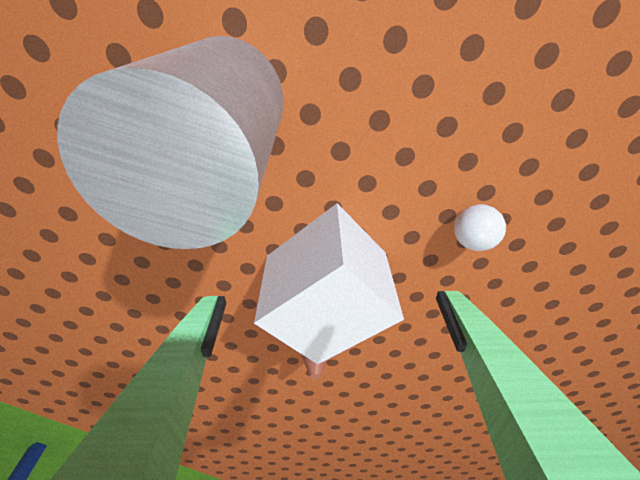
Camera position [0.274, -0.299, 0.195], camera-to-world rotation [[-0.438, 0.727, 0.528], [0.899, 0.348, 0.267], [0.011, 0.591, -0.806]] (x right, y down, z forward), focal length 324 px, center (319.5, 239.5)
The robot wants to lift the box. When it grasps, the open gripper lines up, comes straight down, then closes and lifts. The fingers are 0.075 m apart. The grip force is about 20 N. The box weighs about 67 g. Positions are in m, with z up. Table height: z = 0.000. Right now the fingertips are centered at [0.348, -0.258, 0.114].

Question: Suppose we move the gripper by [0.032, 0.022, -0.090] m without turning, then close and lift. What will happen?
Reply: It slips out as the fingers close.
